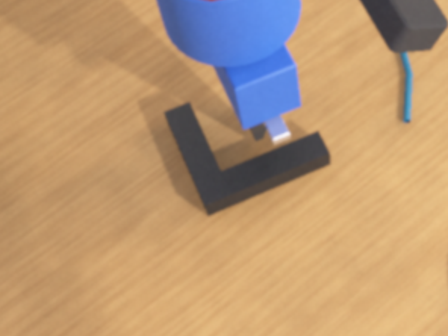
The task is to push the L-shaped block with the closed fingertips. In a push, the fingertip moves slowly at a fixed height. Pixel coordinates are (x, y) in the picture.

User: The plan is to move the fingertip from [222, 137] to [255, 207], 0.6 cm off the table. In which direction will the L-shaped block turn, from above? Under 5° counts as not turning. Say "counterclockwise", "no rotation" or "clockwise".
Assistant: no rotation
